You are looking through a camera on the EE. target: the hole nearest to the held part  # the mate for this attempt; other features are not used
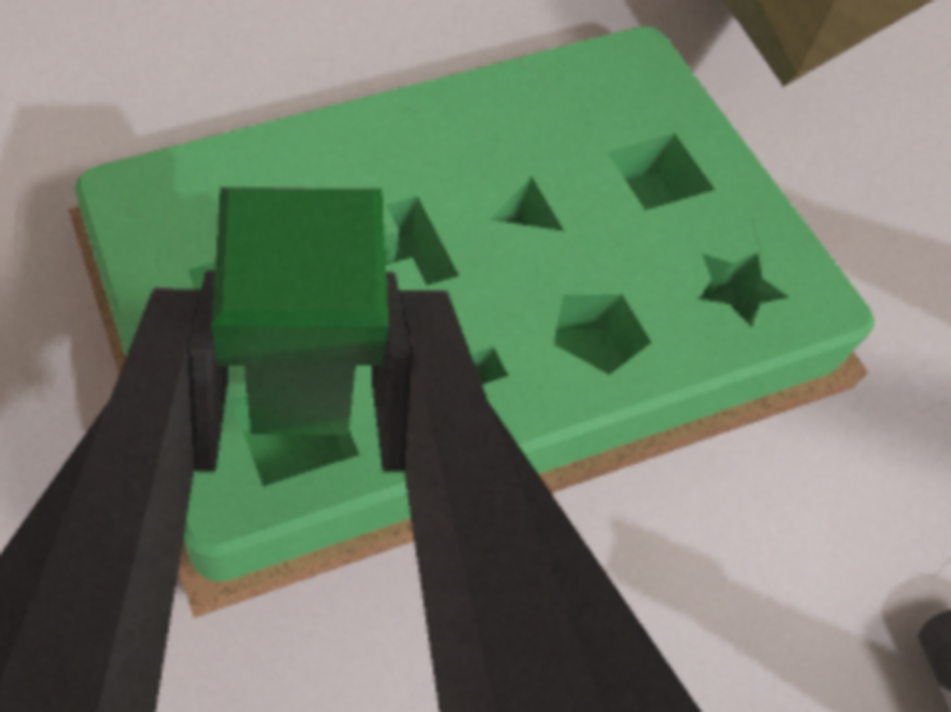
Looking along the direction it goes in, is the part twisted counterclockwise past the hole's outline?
No.
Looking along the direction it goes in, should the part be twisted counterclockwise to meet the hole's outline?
Yes.
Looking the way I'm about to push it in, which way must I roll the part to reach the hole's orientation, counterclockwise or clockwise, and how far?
Counterclockwise, 20°.
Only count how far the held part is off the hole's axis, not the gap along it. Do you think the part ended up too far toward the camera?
Yes
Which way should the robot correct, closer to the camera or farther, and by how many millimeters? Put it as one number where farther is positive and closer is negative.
+1 mm
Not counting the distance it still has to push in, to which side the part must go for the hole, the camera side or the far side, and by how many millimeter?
To the far side, 1 mm.
